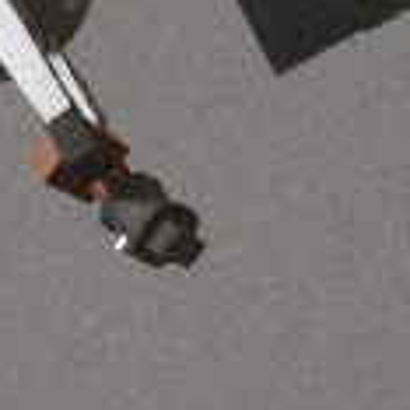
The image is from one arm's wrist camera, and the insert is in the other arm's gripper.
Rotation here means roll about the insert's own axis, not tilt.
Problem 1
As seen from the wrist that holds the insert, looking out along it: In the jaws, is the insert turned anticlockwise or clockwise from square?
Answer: clockwise
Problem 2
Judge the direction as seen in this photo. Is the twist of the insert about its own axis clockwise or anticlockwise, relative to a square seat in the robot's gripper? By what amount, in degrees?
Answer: anticlockwise, 15°
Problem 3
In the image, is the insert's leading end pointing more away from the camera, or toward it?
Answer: toward
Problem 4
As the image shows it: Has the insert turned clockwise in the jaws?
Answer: no
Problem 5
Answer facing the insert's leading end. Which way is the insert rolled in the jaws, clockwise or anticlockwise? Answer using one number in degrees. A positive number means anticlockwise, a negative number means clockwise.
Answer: 15
